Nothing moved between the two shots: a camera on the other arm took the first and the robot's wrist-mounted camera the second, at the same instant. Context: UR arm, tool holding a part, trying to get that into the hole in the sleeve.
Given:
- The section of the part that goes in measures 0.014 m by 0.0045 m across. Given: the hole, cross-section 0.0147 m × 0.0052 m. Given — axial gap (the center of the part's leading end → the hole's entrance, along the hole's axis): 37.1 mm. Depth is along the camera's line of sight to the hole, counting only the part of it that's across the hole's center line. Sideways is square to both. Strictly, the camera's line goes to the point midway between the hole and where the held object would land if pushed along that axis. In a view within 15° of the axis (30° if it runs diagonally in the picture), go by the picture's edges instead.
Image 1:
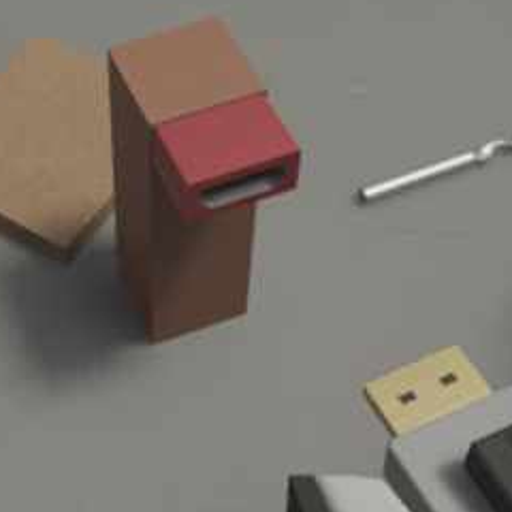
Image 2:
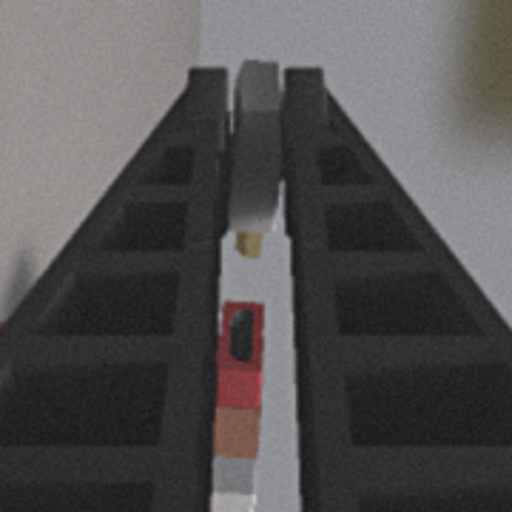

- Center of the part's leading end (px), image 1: (407, 371)
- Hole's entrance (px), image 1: (243, 187)
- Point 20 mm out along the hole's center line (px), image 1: (303, 288)
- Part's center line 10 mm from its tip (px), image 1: (452, 433)
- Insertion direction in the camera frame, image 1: [-0.32, -0.68, 0.66]
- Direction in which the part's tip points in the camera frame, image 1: [-0.37, -0.64, 0.67]
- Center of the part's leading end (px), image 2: (247, 230)
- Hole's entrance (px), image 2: (241, 334)
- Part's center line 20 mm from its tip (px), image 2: (255, 147)
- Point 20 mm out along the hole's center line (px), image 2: (244, 270)
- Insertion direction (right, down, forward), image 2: [-0.04, 0.81, 0.59]
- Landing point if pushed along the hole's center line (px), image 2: (241, 358)
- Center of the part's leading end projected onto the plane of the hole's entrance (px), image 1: (281, 173)
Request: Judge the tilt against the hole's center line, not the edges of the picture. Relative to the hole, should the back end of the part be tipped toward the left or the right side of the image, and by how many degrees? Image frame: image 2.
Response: Toward the left side, 2 degrees
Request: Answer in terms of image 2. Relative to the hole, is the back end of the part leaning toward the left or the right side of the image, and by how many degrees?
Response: Toward the right side, 2 degrees
